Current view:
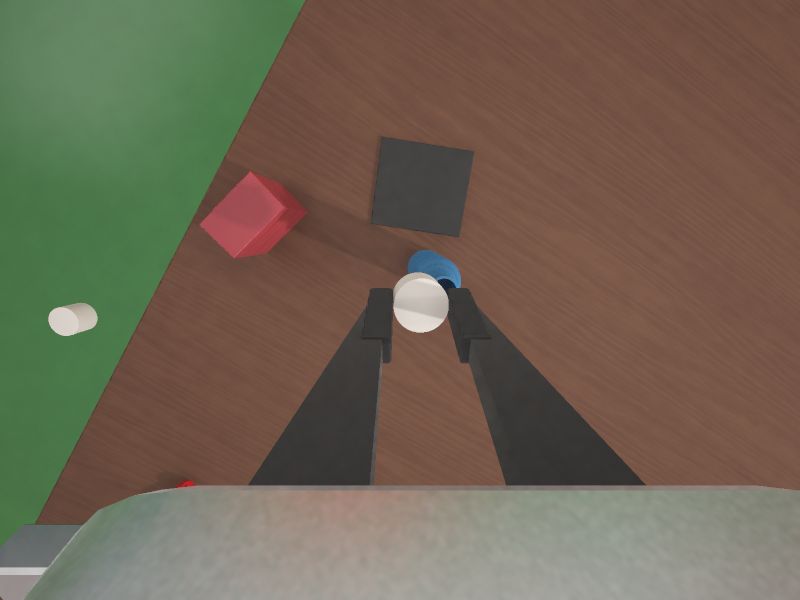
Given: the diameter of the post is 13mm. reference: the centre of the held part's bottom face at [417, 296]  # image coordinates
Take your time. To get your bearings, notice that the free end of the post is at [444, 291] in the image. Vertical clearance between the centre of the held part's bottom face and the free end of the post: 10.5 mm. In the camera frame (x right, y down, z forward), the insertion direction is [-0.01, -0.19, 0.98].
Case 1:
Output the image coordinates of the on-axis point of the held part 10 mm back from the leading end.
[419, 302]

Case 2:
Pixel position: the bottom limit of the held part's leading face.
[417, 320]

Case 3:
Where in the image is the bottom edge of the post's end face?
[443, 305]

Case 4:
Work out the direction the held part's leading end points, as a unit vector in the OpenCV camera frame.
[-0.04, -0.21, 0.98]

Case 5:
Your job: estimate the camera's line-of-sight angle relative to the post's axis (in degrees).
12

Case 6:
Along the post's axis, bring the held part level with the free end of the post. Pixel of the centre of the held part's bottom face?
[415, 292]

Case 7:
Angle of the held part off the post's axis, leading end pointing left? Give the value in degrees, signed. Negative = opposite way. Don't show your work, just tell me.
+2

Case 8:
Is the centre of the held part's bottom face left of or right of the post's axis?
Left

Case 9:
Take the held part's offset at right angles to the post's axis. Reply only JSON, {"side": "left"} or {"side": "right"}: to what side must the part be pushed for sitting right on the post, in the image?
{"side": "right"}
